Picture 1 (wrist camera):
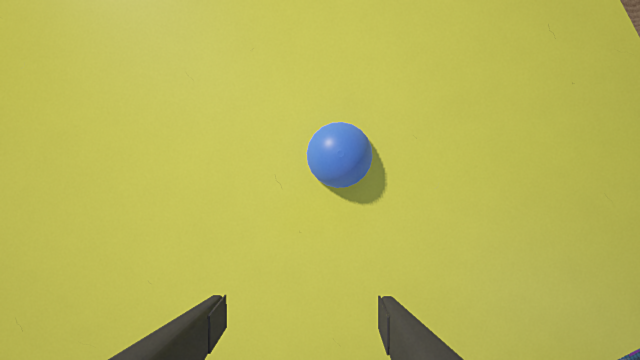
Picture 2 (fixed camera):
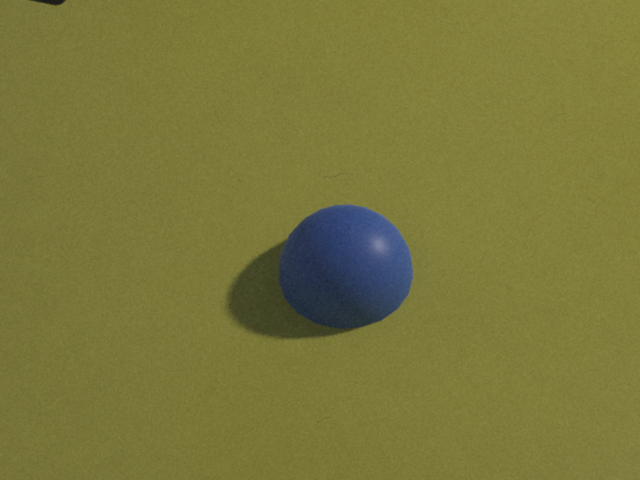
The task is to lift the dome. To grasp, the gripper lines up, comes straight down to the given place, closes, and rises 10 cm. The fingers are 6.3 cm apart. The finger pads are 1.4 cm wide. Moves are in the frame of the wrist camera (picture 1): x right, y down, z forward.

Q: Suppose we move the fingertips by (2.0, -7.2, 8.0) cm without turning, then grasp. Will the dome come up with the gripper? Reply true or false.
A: false

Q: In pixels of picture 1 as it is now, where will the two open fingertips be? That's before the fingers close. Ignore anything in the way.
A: (291, 153) and (388, 153)

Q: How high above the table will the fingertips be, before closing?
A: 1.5 cm

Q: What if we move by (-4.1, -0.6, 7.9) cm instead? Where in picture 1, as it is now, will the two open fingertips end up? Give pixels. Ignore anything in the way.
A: (195, 256) and (292, 256)

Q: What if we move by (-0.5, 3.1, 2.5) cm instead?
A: (230, 355) and (359, 356)
